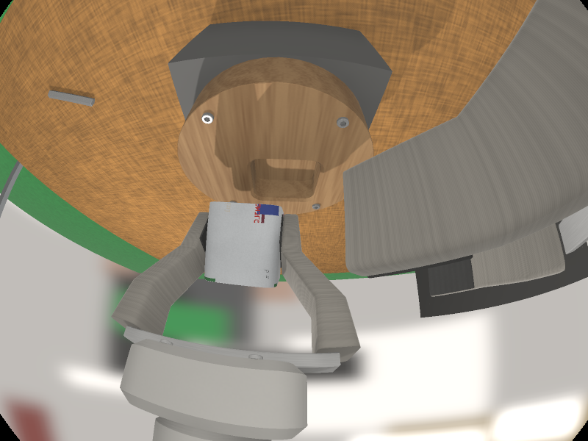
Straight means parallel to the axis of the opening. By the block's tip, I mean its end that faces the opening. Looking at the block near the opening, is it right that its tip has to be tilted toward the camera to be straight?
No
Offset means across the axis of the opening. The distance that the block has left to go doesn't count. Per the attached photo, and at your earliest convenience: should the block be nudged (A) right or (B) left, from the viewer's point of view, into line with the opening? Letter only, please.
A
